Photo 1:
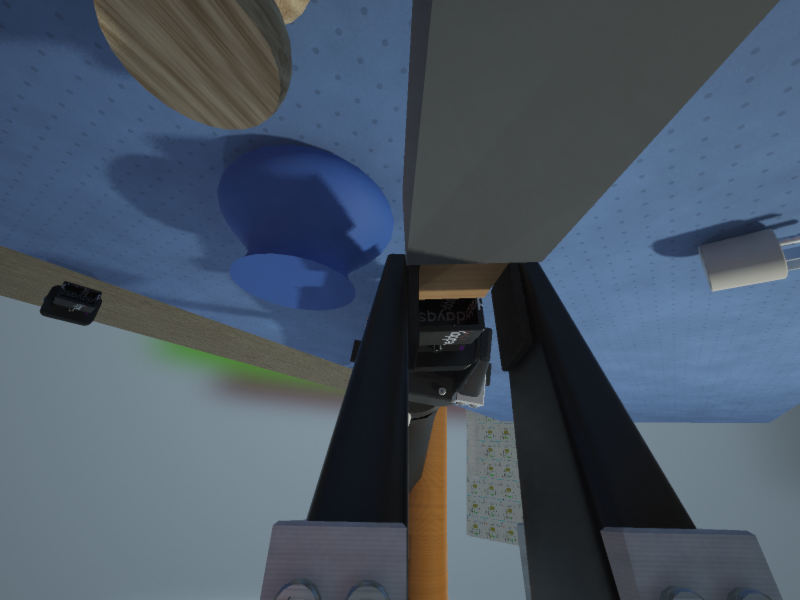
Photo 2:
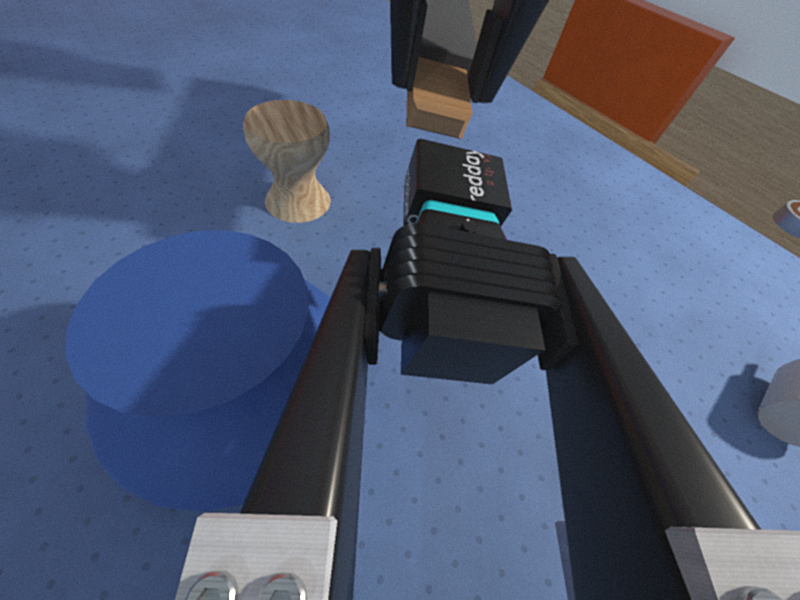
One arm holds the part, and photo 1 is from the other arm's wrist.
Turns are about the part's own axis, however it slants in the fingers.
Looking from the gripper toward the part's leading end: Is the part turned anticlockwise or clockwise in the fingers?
Clockwise
